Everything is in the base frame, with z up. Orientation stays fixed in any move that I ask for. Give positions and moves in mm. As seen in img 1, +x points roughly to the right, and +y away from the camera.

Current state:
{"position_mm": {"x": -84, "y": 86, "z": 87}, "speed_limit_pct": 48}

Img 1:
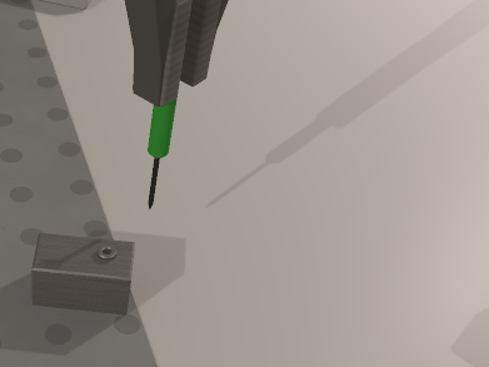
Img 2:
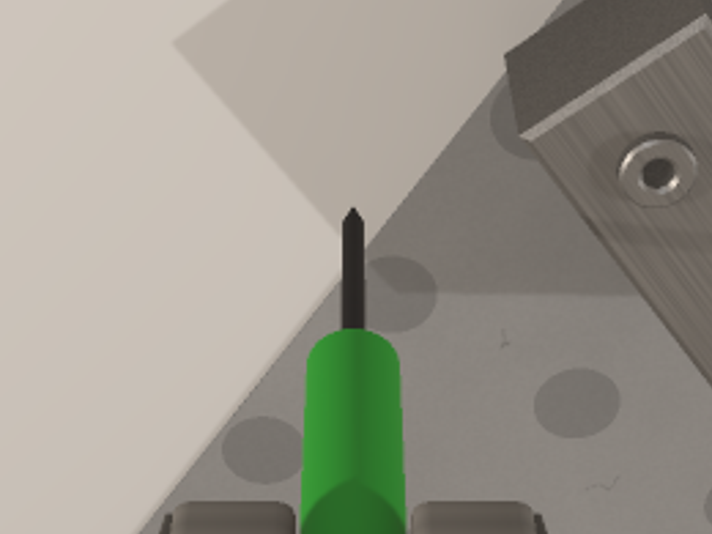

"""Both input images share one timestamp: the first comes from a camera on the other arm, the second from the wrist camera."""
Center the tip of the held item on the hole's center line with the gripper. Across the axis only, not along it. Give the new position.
{"x": -101, "y": 57, "z": 87}

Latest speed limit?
48%

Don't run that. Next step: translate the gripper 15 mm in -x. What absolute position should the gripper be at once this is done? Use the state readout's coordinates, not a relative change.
{"x": -99, "y": 86, "z": 87}
